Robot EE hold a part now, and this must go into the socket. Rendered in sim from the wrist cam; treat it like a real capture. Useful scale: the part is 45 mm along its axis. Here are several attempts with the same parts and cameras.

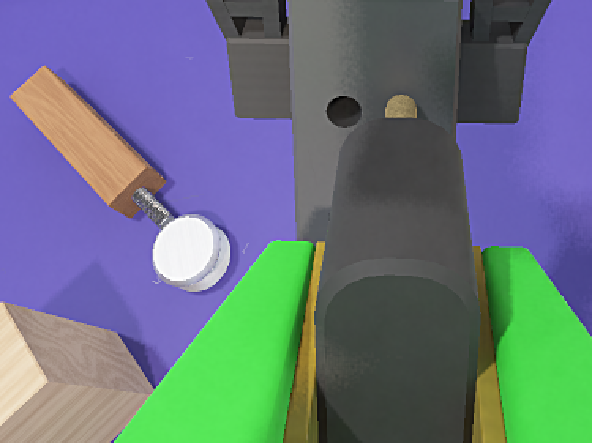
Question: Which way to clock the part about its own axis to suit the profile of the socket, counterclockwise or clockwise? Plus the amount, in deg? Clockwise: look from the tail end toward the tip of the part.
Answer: 0°
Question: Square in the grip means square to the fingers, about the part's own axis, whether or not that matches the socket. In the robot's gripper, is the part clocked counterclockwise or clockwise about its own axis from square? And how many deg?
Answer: 0°
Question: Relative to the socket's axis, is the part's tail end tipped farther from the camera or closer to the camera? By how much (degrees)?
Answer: 2° farther
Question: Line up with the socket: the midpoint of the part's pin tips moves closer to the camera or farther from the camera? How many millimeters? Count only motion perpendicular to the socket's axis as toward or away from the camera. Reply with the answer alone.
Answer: 2.1 mm farther
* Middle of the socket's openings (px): (344, 167)

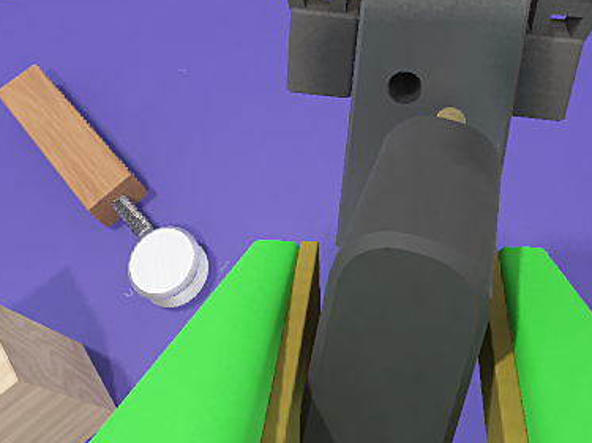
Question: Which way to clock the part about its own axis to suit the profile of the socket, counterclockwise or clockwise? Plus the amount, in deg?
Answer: 5° counterclockwise
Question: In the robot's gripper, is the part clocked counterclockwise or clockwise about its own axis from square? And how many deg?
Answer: 11° clockwise
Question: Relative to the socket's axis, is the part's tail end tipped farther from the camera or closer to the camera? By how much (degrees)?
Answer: 0°
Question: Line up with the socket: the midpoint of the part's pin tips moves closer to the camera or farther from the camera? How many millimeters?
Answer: 3.8 mm closer
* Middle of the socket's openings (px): (397, 144)

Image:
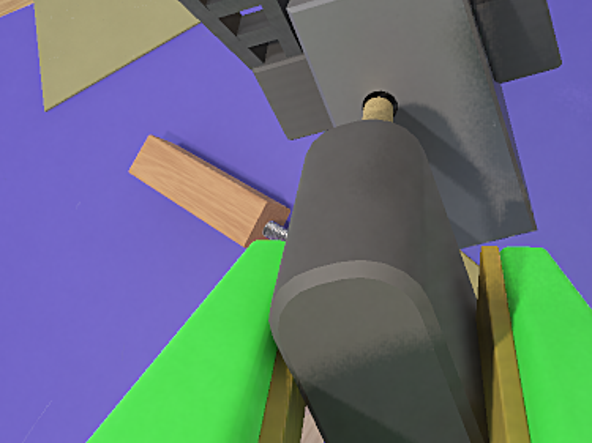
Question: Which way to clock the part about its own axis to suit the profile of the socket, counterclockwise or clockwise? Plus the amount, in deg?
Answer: 0°
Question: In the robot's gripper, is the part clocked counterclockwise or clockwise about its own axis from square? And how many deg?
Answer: 19° counterclockwise
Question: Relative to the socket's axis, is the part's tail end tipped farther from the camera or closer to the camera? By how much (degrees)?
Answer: 0°
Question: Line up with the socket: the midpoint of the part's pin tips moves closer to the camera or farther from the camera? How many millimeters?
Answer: 0.1 mm closer
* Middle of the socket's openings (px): (399, 159)

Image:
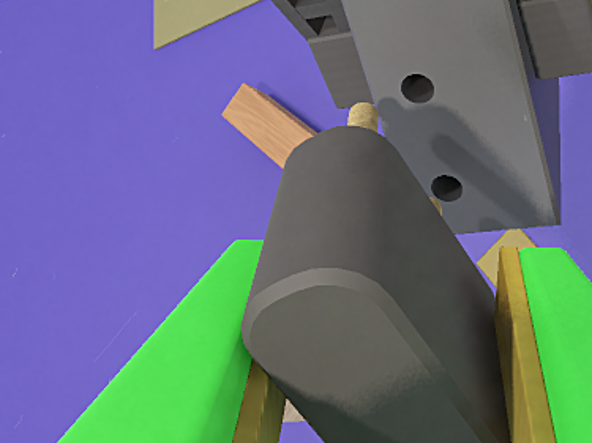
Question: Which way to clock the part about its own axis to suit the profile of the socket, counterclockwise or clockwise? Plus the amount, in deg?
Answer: 15° clockwise
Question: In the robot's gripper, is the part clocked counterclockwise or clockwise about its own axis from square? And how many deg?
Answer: 31° counterclockwise
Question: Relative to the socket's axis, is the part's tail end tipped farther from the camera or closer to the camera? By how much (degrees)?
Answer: 4° closer
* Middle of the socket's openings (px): (432, 140)

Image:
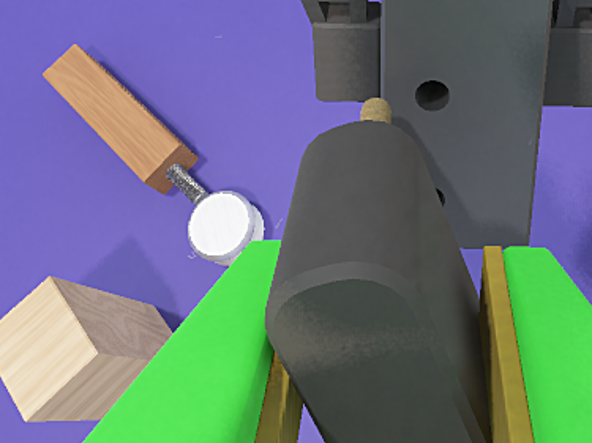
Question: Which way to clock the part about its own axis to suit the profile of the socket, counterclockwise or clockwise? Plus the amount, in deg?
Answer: 21° clockwise
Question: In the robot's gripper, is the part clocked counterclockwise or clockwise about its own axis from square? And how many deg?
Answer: 21° counterclockwise
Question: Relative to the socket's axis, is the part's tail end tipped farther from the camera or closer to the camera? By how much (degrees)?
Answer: 0°
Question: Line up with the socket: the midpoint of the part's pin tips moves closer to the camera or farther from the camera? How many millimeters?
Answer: 0.3 mm farther
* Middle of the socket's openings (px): (430, 149)

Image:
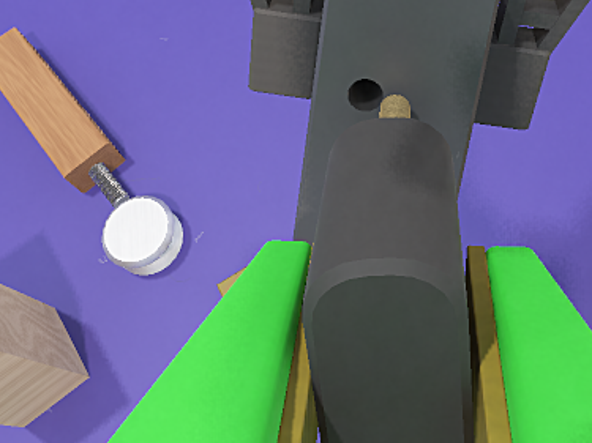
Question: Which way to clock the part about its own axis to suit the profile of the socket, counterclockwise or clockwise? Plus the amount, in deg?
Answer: 13° clockwise
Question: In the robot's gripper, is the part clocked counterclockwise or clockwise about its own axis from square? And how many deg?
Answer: 5° counterclockwise
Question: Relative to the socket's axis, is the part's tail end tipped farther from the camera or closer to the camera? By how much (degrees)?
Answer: 3° farther
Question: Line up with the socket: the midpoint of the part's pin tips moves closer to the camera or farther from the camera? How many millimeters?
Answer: 0.7 mm closer
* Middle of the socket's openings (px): (356, 151)
